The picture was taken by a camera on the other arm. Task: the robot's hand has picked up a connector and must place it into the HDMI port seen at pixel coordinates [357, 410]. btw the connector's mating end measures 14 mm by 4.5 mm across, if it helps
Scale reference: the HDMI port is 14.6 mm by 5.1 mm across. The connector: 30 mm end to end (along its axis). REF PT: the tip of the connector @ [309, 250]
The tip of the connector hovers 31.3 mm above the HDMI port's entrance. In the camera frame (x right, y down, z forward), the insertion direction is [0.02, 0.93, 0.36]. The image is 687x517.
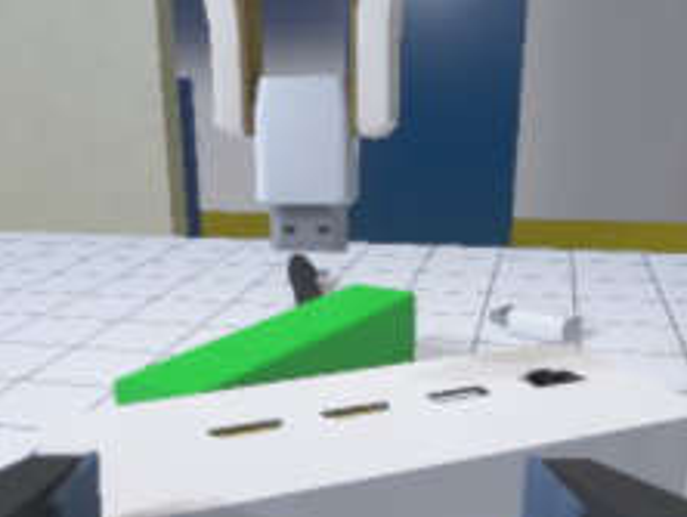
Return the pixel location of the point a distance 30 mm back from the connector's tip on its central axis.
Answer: [306, 78]
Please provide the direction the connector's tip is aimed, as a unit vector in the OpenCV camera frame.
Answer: [0.02, 0.94, 0.34]
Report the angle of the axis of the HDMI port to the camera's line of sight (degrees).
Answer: 68°
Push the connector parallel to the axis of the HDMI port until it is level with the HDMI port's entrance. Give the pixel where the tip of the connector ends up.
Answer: [311, 407]
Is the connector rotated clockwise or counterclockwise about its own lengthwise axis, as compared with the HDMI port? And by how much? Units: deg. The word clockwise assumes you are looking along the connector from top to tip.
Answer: Clockwise, 31°
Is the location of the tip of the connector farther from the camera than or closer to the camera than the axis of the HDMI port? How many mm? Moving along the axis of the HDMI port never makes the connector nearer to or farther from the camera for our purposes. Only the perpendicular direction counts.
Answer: Farther, 1.9 mm
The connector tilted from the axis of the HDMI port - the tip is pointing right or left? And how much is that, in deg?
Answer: 0°
